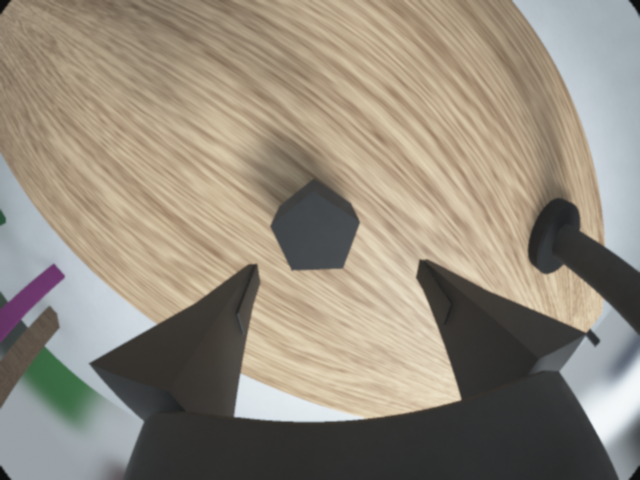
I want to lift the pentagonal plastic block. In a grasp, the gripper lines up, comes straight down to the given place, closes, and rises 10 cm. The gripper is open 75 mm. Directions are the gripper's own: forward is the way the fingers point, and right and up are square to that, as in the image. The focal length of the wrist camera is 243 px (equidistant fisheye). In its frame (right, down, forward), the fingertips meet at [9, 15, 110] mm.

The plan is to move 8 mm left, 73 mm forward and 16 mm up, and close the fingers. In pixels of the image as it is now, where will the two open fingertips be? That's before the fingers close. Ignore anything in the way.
[267, 197] and [372, 195]

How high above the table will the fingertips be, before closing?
8 mm

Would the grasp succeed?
Yes.
